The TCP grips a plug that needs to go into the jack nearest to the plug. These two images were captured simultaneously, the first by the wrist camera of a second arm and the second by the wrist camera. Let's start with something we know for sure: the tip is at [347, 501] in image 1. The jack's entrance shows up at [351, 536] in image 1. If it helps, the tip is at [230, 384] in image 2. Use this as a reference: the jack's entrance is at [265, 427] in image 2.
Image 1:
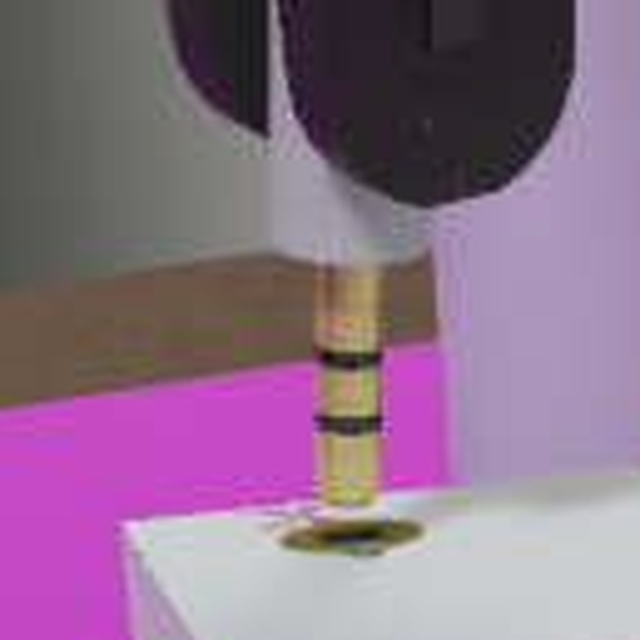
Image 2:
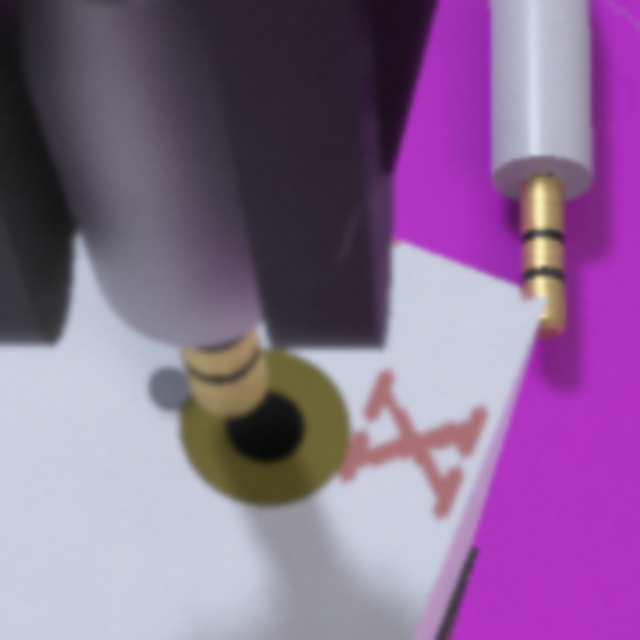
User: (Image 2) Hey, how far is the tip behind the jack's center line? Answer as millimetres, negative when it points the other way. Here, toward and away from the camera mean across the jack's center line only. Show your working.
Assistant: Image 2: tip at [230, 384], jack at [265, 427]
Image 1: tip at [347, 501], jack at [351, 536]
Let g be the gap along the axis, d the offset away from image 2's camera, and s the offset to the right in image 2
s ≈ -1.8 mm
In image 2 it looks 1.7 mm out along the axis: 0.4 g + 0.92 d + 0.01 s = 1.7
In image 1 it looks 1.9 mm out along the axis: 0.98 g - 0.09 d + 0.2 s = 1.9
Solving: g = 2.4 mm, d = 0.8 mm
So: 0.8
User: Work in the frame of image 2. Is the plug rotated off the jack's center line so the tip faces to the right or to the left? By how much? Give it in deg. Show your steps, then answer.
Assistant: Tip at [230, 384]
30 mm back along its center line: [144, 64]
If it were straight, that would be at [262, 45]
The difference has a component of 115.9 px to the left
At about 27.95 px/mm, that's 115.9 / 27.95 = 4.1 mm
Its back end leans asin(4.1 / 30) = 8° that way, so its tip points to the right
So: right, 8°
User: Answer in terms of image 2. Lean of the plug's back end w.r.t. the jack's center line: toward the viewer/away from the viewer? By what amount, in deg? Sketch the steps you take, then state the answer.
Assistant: Tip at [230, 384]
30 mm back along its center line: [144, 64]
If it were straight, that would be at [262, 45]
The difference has a component of 30.6 px toward the viewer
At about 24.53 px/mm, that's 30.6 / 24.53 = 1.2 mm
Its back end leans asin(1.2 / 30) = 2° that way, so its tip points away from the viewer
So: toward, 2°
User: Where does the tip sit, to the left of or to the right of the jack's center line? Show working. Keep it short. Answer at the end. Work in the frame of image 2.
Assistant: Tip at [230, 384], jack at [265, 427]
Gap along the axis ≈ 2.3 mm
Pushed straight in, it lands at [228, 405]
Its miss has a component of 39.3 px to the left
Scale that way ≈ 21.94 px/mm
Offset = 39.3 / 21.94 = 1.8 mm
So: left
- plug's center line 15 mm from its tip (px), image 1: [350, 224]
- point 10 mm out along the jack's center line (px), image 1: [335, 351]
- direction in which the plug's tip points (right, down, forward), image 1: [-0.05, 0.88, 0.47]
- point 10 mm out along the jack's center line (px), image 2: [276, 334]
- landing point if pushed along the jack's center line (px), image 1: [351, 544]
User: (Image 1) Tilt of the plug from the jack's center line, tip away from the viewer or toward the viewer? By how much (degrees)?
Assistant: away, 6°
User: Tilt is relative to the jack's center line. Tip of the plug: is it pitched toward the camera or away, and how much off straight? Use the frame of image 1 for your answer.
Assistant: Away, 6°
